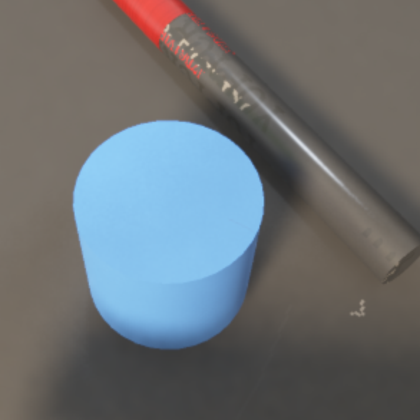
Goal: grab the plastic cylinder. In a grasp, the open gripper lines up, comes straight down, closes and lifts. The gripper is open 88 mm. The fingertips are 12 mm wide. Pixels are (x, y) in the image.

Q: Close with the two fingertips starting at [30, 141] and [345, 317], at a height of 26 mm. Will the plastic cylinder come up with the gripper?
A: Yes.
